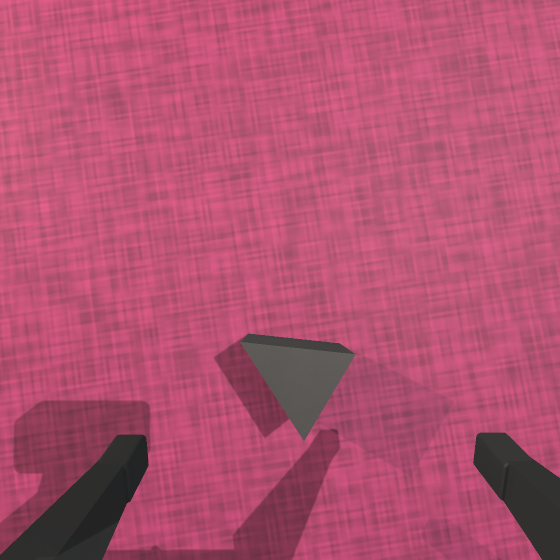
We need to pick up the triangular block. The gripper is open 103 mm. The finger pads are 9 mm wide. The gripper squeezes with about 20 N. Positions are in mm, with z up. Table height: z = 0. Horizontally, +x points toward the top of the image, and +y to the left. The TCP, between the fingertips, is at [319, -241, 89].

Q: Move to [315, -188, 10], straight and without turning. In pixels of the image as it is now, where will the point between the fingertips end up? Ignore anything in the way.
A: [200, 396]

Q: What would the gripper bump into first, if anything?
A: The triangular block
